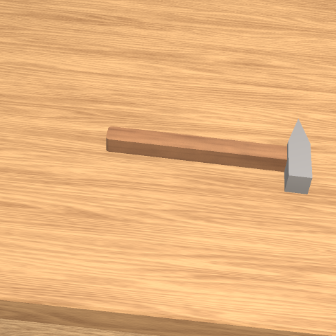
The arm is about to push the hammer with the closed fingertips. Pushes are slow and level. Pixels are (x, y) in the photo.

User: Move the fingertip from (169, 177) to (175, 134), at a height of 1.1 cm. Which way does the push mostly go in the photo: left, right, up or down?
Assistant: up

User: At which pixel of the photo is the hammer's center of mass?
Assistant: (284, 158)

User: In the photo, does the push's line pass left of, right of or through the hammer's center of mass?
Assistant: Left of it

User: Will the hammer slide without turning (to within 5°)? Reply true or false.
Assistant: false
